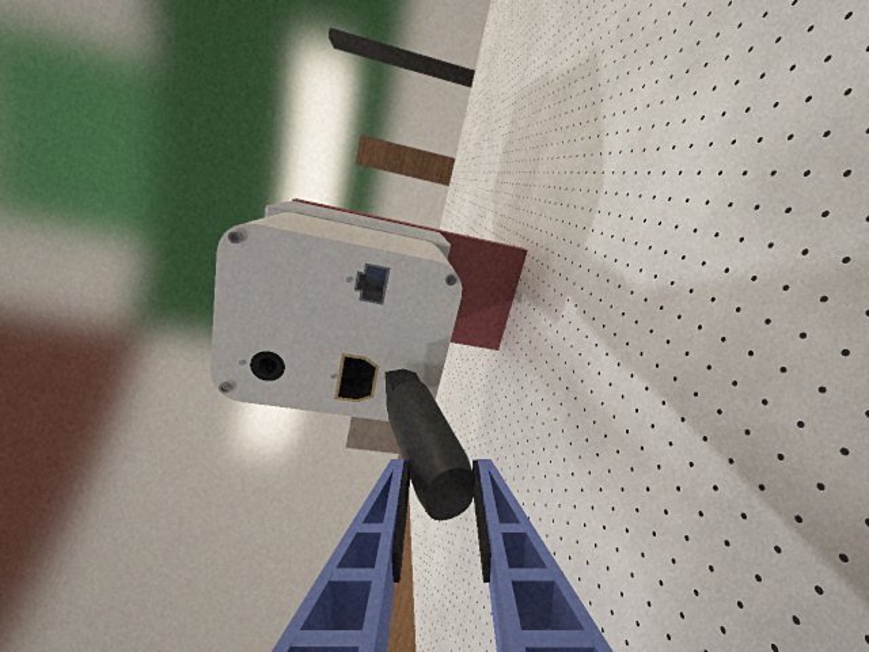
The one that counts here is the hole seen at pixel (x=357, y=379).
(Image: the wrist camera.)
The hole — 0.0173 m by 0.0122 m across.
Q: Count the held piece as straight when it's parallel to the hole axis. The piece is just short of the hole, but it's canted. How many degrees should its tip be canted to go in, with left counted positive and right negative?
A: -14°
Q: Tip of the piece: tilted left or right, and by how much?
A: Left by 14°
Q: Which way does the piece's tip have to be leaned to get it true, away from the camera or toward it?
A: Away
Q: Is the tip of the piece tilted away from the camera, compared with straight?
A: No
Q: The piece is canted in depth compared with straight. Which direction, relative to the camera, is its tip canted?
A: Toward the camera
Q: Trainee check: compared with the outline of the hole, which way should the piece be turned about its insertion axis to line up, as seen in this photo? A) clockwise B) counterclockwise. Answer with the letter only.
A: A
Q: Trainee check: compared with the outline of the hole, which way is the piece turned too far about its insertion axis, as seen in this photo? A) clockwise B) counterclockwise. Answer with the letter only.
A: B
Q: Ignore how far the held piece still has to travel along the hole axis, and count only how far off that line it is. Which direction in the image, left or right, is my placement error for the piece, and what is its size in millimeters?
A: Right, 16.4 mm
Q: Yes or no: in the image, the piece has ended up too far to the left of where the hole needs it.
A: No
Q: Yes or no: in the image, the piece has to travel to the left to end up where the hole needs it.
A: Yes
